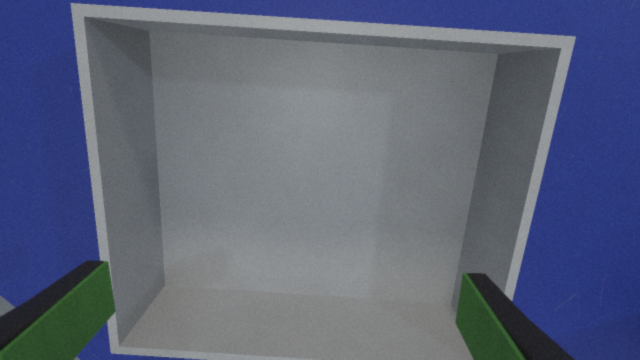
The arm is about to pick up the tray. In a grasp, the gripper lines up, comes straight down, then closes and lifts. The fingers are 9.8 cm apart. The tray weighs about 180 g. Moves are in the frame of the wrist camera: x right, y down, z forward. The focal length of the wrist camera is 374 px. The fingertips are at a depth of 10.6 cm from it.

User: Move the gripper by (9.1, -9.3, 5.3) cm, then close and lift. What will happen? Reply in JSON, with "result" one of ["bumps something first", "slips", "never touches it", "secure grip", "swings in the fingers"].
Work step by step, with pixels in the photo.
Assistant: Open fingertips: (394, 33) and (626, 40)
Their height above the table: 1.8 cm
Way in: a finger hits the tray at (411, 25).
Answer: {"result": "bumps something first"}
